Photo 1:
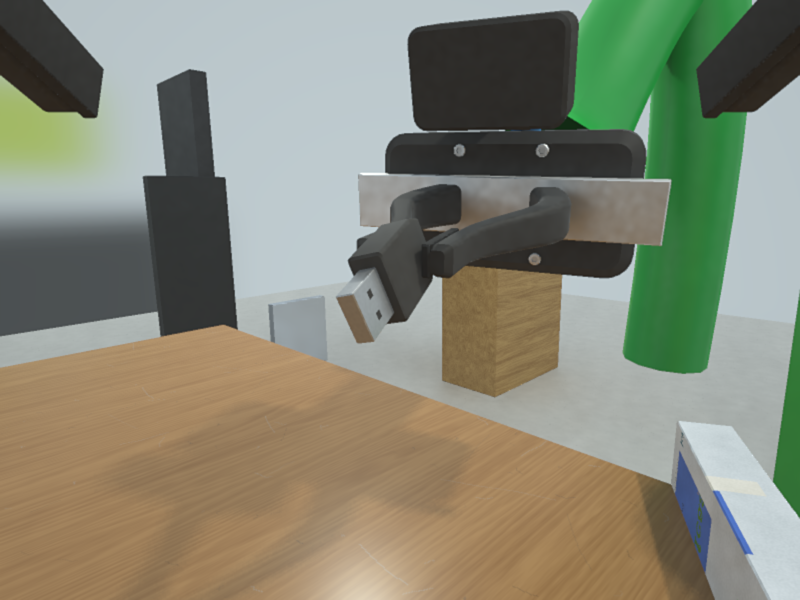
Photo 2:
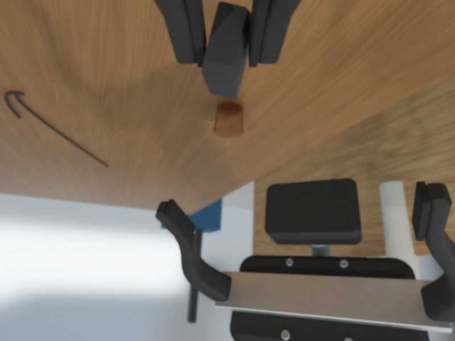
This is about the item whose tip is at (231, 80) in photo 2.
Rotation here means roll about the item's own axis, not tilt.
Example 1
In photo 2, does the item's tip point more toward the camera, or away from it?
away
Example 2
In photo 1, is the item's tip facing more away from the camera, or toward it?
toward
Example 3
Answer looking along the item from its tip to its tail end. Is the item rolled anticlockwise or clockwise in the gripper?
anticlockwise
